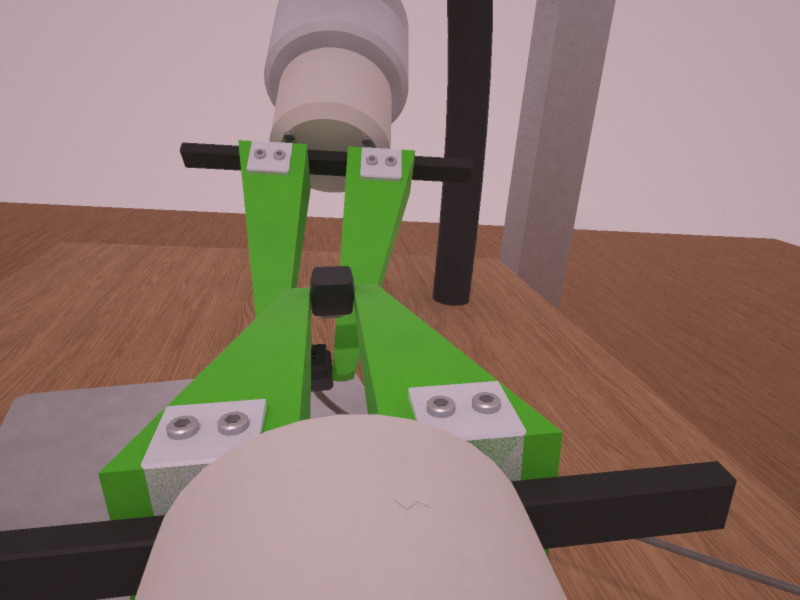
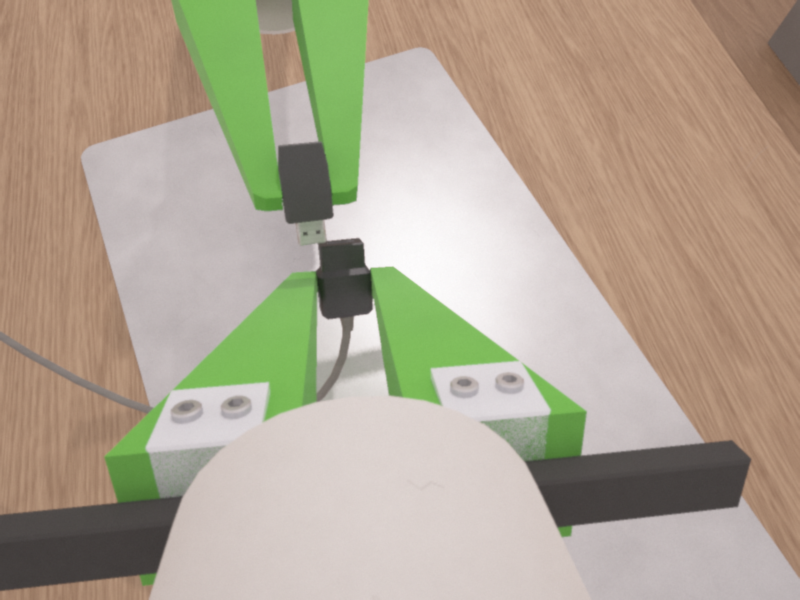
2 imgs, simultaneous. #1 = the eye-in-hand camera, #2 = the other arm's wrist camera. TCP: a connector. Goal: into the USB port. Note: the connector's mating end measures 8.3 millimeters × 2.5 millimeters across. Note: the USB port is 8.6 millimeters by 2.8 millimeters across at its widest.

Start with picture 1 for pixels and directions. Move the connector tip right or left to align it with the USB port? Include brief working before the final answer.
Tip at (332, 315), USB port at (306, 355)
Gap along the axis ≈ 3.5 mm
Pushed straight in, it lands at (332, 319)
Its miss has a component of 30.4 px right
Scale that way ≈ 2.93 px/mm
Offset = 30.4 / 2.93 = 10.4 mm
Final answer: left
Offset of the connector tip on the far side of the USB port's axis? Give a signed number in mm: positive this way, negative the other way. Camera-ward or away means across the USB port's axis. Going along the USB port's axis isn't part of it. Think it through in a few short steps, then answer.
Picture 1: tip at (332, 315), USB port at (306, 355)
Picture 2: tip at (312, 243), USB port at (340, 241)
Let g be the gap along the axis, d the offset away from picture 1's camera, and s the offset to the right in picture 1
s ≈ 10.4 mm
In picture 1 it looks 12.0 mm out along the axis: 0.37 g + 0.93 d - 0.07 s = 12.0
In picture 2 it looks 0.2 mm out along the axis: 0.97 g - 0.23 d - 0.04 s = 0.2
Solving: g = 3.5 mm, d = 12.3 mm
Final answer: 12.3
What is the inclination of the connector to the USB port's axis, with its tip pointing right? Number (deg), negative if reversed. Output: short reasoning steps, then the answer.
Tip at (332, 315)
20 mm back along its center line: (332, 287)
If it were straight, that would be at (330, 288)
The difference has a component of 1.8 px right
At about 3.2 px/mm, that's 1.8 / 3.2 = 0.6 mm
Its tail end leans asin(0.6 / 20) = 2° that way, so its tip points left
Final answer: -2
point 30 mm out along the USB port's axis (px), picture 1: (299, 318)
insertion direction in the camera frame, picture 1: [-0.08, 0.45, 0.89]
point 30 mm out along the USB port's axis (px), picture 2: (332, 143)
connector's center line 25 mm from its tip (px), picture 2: (301, 154)
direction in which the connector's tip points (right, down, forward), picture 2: [0.07, 0.94, 0.34]
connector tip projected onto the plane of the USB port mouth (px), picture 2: (314, 255)
